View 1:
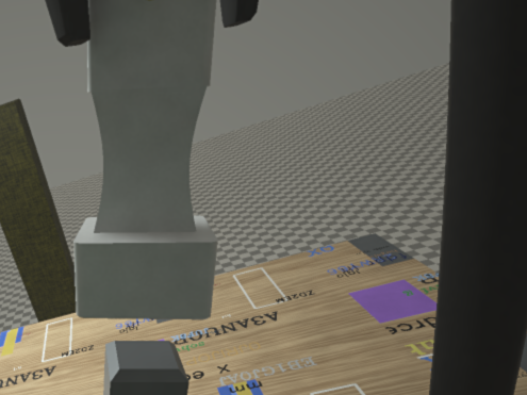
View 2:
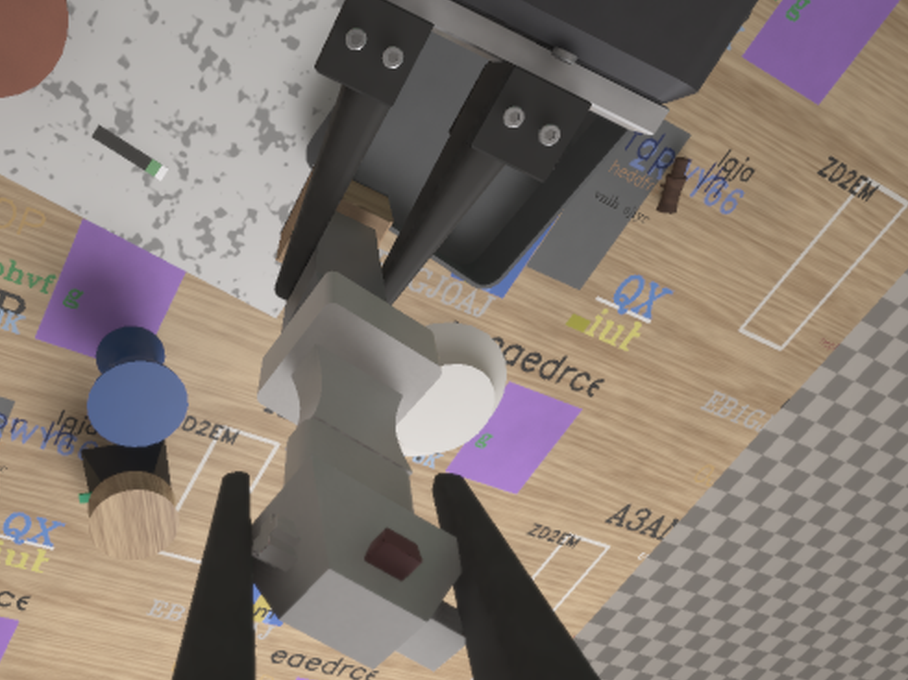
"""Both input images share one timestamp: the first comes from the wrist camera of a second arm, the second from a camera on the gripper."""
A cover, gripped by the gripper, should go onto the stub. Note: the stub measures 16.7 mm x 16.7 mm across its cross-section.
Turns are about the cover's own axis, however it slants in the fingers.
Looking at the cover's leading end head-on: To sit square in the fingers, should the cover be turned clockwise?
Yes
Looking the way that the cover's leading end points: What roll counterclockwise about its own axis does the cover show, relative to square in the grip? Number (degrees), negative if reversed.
-31
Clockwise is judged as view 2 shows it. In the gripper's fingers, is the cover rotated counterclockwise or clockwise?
Clockwise
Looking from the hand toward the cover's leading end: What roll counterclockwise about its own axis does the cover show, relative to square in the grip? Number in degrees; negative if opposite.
-31
